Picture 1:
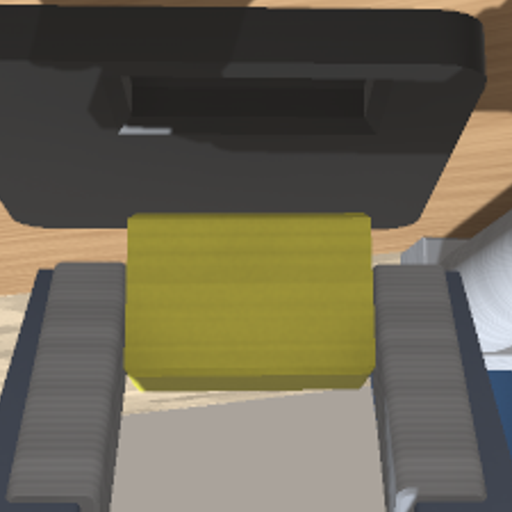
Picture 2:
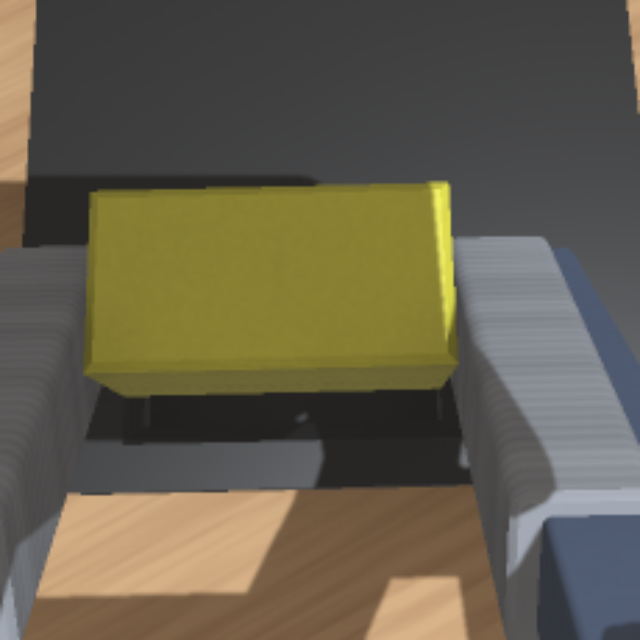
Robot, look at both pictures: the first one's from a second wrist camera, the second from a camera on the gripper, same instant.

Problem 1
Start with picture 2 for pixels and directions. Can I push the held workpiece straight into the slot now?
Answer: Yes. It's lined up and straight, so slide it straight in.
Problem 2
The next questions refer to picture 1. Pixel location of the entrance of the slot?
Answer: (248, 107)
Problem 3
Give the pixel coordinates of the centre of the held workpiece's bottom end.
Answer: (249, 227)
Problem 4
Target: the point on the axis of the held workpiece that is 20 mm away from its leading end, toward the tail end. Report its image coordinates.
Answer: (250, 378)
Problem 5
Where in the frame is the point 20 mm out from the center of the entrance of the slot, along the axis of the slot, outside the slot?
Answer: (247, 250)
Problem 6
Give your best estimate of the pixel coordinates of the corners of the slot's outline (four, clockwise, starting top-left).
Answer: (118, 82), (377, 84), (364, 130), (130, 129)
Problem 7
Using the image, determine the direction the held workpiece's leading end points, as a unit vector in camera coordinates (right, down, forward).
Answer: [-0.02, -0.95, 0.30]
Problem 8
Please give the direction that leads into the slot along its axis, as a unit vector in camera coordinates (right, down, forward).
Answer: [-0.01, -0.96, 0.29]
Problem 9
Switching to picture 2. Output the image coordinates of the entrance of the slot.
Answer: (290, 339)
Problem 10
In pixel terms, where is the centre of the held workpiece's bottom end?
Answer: (282, 314)
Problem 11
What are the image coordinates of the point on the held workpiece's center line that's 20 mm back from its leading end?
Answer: (269, 275)
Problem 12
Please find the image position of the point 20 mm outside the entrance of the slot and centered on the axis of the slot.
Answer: (283, 309)
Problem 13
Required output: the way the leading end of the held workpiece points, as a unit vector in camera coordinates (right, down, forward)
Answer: [0.01, 0.30, 0.95]
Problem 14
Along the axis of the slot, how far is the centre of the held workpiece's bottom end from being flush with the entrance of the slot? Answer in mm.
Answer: 17 mm
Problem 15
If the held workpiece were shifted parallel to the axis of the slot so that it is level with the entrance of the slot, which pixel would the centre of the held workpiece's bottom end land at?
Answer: (288, 339)
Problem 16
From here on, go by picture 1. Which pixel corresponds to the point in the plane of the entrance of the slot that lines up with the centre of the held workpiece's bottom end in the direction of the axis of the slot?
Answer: (250, 107)
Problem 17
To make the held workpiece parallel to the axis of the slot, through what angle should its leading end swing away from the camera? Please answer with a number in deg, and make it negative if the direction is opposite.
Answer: 0
